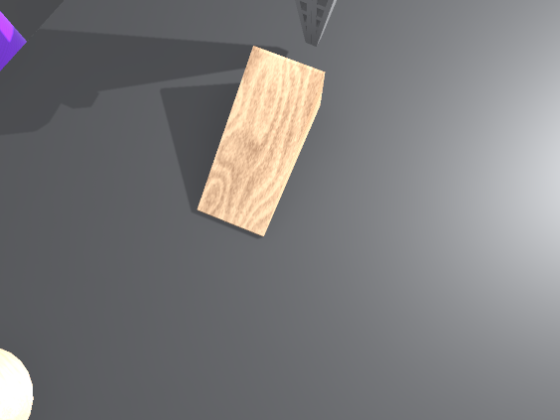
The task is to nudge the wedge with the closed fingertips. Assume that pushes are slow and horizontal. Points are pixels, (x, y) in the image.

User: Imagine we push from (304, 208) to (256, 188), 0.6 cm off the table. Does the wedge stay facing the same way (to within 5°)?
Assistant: No
